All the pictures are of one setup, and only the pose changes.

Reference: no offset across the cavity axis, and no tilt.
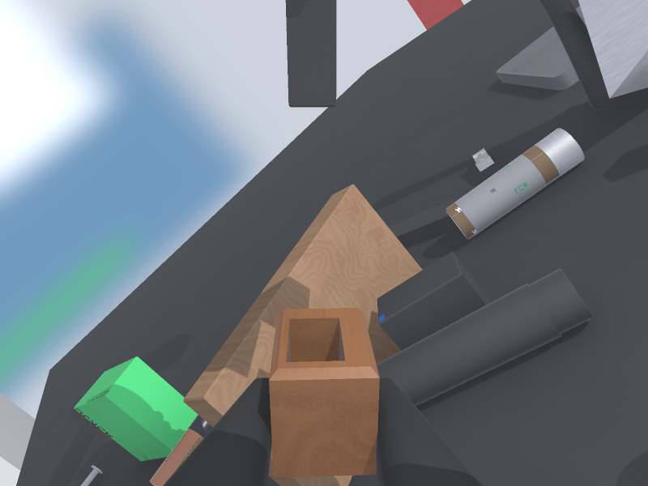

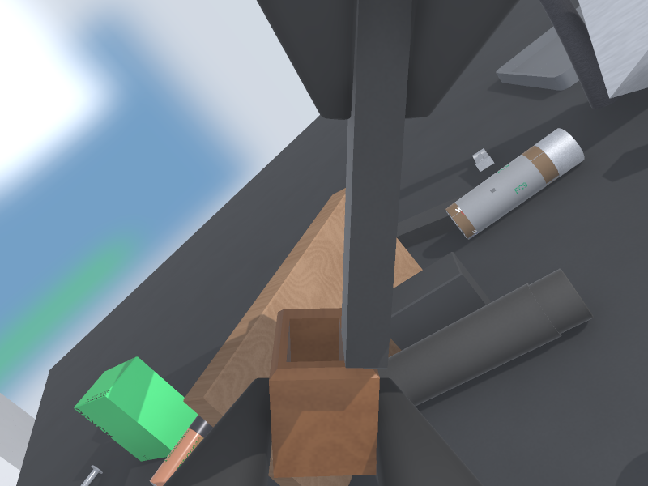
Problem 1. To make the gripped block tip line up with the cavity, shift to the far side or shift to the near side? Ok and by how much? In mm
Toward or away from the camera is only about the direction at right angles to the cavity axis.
far side, 6.5 mm
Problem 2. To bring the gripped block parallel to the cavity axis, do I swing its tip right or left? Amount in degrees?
right, 1°
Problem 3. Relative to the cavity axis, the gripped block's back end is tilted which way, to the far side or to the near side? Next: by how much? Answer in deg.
0°
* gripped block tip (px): (362, 349)
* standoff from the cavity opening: 0.7 mm

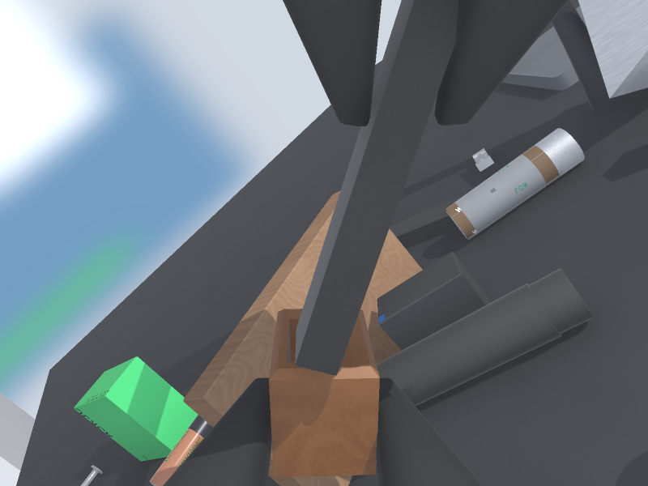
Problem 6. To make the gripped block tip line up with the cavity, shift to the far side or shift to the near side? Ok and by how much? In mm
far side, 10.1 mm
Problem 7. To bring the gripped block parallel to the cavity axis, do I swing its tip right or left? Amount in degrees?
right, 17°
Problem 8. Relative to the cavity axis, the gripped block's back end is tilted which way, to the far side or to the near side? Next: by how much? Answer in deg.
far side, 2°
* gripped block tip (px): (314, 352)
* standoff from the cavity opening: 1.9 mm

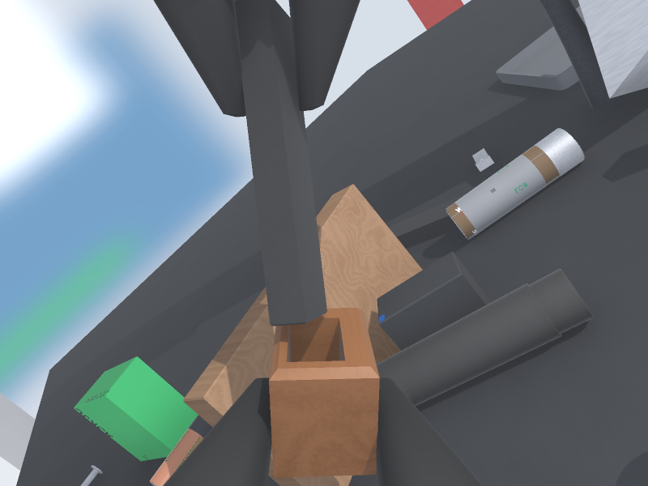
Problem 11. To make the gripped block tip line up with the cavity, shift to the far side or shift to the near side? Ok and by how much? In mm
near side, 4.1 mm
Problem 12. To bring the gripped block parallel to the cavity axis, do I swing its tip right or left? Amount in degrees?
left, 6°
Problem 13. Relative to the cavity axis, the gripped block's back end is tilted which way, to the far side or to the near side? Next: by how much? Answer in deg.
far side, 20°
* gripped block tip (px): (300, 319)
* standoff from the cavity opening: 3.7 mm

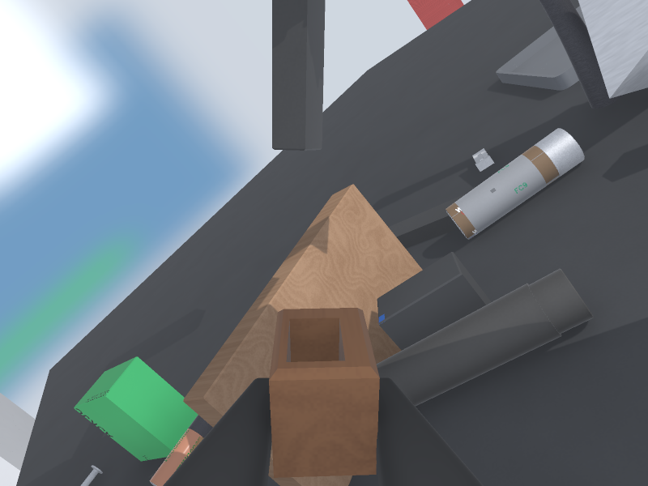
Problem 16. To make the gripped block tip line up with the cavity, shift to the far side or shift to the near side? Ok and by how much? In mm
near side, 34.0 mm
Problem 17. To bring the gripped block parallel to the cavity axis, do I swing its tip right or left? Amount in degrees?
right, 2°
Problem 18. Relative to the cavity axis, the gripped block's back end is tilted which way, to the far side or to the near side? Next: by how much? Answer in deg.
far side, 6°
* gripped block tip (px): (298, 149)
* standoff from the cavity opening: 46.7 mm

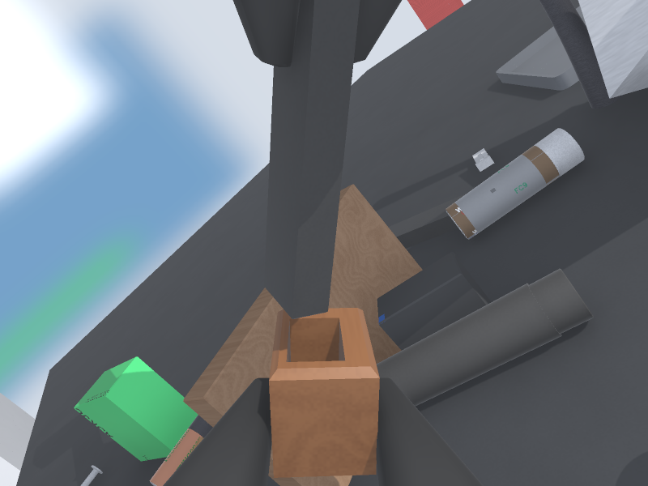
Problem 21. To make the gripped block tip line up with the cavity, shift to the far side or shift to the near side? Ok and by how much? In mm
near side, 0.3 mm
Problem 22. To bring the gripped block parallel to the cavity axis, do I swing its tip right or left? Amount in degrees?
right, 5°
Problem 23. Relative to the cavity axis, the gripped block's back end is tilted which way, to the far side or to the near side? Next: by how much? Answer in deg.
near side, 3°
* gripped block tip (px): (294, 299)
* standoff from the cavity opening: 11.5 mm

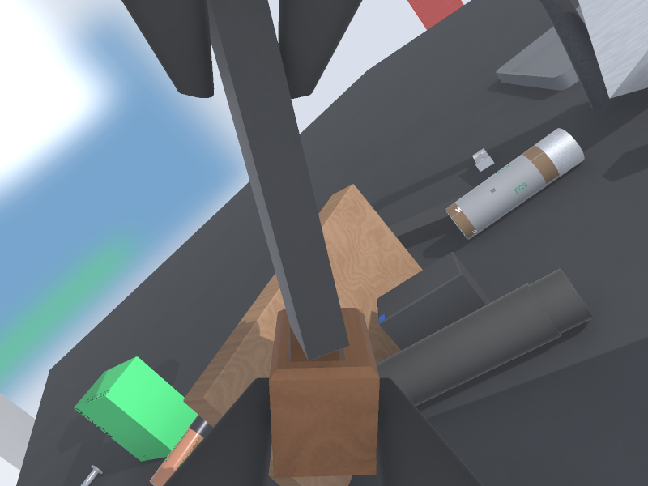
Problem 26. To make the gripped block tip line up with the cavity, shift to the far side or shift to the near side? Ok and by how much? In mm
far side, 10.4 mm
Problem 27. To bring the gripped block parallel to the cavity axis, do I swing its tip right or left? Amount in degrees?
left, 12°
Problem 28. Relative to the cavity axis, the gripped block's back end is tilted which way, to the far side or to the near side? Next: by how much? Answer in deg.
0°
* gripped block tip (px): (318, 337)
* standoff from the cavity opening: 6.3 mm

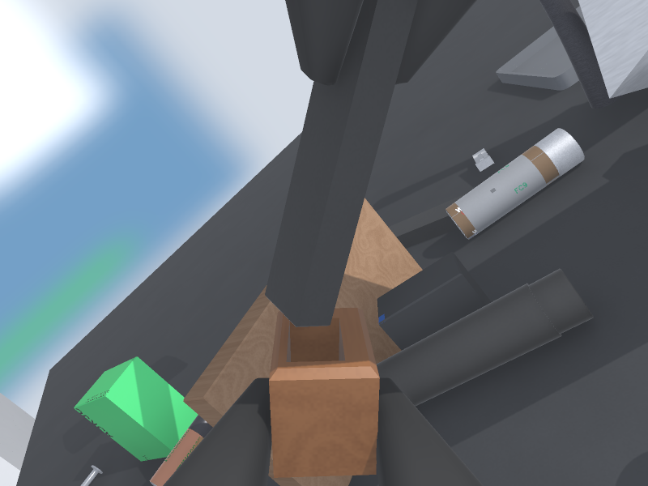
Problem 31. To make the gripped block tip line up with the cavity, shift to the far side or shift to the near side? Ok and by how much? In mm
far side, 2.0 mm
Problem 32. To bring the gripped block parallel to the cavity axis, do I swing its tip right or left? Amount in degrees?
right, 14°
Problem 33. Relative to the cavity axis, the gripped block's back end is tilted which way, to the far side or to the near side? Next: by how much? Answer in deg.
far side, 4°
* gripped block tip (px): (295, 310)
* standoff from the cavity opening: 9.4 mm
